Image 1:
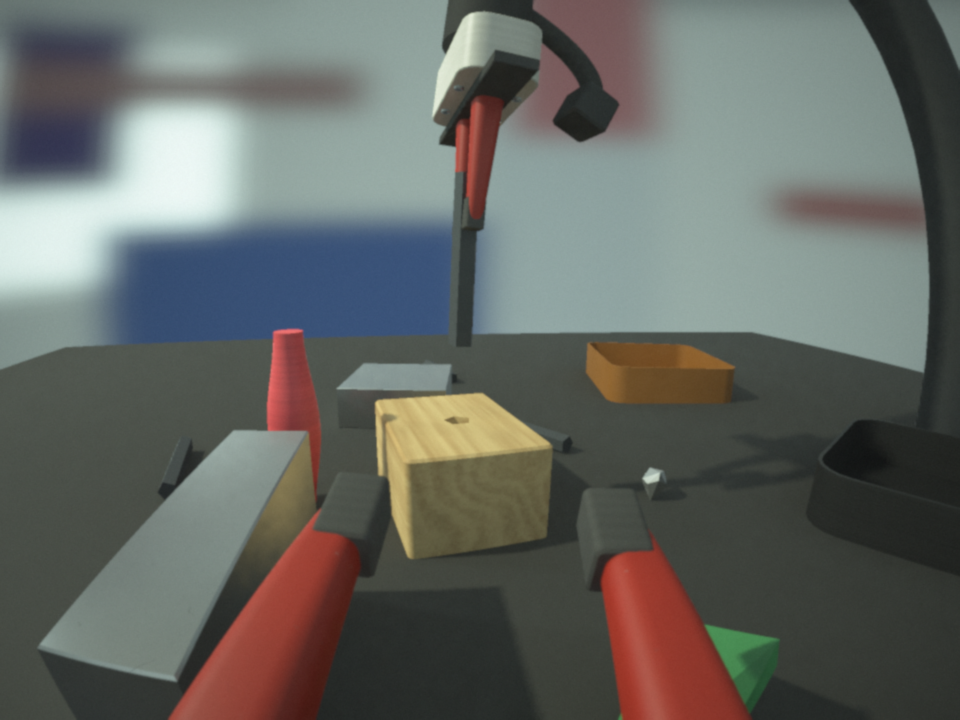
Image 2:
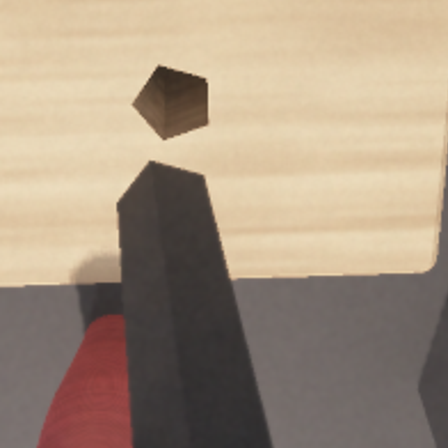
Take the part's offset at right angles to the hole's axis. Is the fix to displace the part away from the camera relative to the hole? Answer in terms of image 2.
Yes

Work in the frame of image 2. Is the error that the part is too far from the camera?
No

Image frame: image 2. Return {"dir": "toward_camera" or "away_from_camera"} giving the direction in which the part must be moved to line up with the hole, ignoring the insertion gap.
{"dir": "away_from_camera"}

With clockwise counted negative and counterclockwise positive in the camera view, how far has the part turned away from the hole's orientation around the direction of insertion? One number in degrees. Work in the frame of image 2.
-3°

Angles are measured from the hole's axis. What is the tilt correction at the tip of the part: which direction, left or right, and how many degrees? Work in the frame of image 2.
Right, 6°

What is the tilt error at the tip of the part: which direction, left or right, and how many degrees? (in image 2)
Left, 6°

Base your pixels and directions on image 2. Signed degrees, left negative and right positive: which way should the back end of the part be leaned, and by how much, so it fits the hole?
-6°
